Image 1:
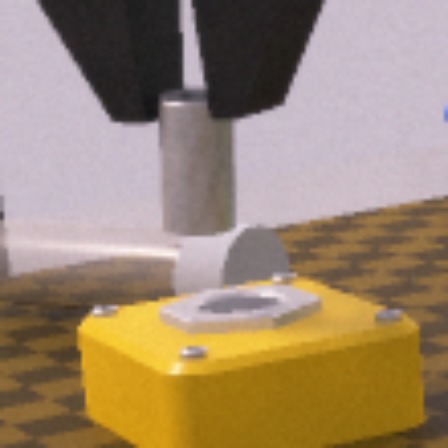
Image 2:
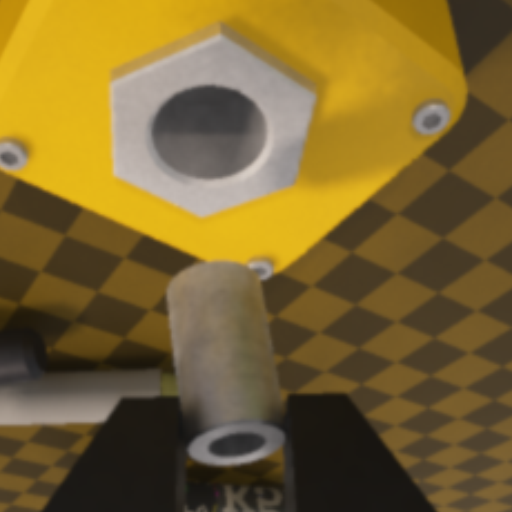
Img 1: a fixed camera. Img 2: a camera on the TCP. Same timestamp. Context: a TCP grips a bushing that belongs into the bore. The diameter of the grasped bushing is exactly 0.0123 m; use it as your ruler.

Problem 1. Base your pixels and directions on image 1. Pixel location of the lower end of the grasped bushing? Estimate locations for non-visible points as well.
(199, 226)

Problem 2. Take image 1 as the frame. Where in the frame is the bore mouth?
(239, 301)

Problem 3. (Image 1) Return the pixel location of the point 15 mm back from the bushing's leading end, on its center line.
(197, 137)

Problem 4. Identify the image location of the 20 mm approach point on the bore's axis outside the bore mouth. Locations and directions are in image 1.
(229, 186)

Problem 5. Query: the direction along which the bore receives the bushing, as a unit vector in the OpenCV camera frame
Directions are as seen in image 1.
[0.10, 0.95, 0.29]

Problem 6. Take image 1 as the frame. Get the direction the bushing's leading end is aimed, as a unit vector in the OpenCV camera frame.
[0.04, 0.93, 0.37]

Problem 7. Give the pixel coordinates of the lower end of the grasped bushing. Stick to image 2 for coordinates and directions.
(213, 290)

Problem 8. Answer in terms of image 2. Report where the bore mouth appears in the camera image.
(209, 140)

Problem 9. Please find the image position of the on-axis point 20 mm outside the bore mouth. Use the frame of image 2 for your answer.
(213, 268)

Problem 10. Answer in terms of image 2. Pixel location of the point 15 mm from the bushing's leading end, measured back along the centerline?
(229, 393)

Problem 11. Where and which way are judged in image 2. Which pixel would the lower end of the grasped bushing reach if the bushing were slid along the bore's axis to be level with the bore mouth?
(211, 200)

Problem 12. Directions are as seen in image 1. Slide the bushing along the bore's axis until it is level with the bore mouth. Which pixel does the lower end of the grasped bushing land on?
(208, 315)

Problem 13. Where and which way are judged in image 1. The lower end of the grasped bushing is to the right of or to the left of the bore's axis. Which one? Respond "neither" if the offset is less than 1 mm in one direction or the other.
left

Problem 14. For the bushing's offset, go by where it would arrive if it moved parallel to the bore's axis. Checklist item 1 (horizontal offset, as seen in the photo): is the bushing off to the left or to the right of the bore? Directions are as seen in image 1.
Left

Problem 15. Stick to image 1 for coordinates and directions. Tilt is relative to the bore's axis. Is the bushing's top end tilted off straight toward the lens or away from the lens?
Toward the lens, 5 degrees.

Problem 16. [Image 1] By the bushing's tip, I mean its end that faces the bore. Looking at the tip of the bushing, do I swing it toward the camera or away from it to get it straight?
Toward

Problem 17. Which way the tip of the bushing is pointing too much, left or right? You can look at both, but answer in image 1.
It points too much to the left.

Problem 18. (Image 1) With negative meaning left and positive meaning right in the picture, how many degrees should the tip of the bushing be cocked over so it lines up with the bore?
4°

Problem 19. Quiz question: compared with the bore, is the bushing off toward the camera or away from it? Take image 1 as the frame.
Toward it
